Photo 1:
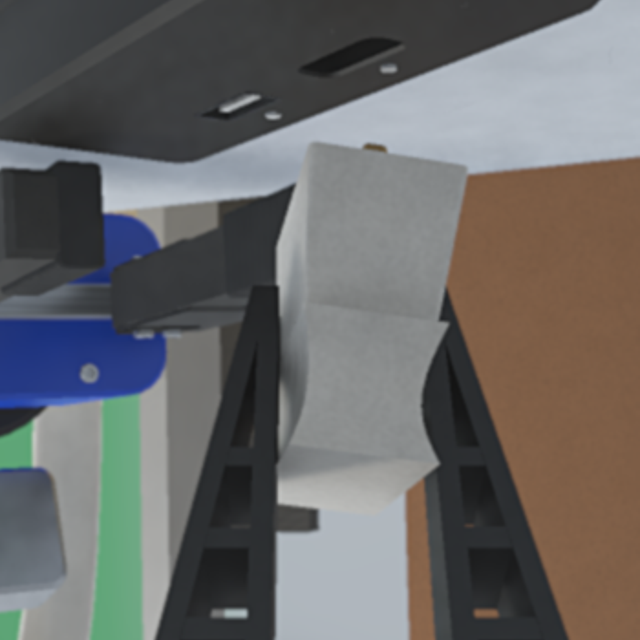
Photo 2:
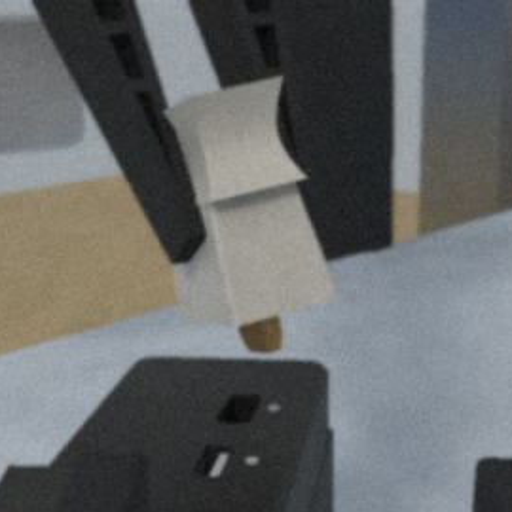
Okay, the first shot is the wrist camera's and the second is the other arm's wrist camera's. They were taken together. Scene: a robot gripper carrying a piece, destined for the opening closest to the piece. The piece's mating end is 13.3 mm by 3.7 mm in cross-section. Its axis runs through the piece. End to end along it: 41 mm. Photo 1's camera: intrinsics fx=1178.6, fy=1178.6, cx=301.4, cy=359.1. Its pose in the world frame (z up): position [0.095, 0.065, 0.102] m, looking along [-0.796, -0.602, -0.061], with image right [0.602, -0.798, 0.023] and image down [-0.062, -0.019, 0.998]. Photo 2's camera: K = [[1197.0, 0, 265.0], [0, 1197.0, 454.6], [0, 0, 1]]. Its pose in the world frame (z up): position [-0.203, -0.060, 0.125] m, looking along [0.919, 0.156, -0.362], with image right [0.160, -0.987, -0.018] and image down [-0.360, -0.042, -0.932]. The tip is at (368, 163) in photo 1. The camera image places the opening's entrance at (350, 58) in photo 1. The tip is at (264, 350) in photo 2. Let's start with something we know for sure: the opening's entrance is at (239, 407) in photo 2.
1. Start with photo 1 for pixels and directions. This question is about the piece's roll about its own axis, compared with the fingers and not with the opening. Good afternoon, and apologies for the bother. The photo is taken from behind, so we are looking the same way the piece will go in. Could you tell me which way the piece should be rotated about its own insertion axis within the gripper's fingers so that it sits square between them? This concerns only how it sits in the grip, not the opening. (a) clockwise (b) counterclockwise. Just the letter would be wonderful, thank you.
b

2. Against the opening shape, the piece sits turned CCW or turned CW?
CCW

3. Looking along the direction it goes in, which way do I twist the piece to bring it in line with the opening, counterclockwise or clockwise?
Twist it 28.8° clockwise.

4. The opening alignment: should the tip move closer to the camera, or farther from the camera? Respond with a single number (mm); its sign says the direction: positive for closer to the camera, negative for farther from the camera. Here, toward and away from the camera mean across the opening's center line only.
5.8

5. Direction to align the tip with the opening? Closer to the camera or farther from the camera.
Closer

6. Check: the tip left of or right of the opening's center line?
Right

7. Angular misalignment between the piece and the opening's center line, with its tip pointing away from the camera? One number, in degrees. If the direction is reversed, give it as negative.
14.3
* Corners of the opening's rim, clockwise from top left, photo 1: (294, 71), (372, 36), (409, 45), (330, 78)
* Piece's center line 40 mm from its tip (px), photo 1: (338, 479)
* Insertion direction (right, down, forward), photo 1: [-0.02, -1.00, 0.06]
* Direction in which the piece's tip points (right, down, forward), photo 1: [0.10, -0.95, 0.30]
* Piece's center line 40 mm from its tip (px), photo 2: (204, 107)
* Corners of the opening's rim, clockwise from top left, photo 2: (231, 393), (261, 394), (248, 423), (215, 422)
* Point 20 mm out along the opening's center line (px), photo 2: (236, 294)
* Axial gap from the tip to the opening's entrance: 11.4 mm
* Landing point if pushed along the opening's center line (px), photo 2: (266, 415)
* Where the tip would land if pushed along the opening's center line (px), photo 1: (365, 72)
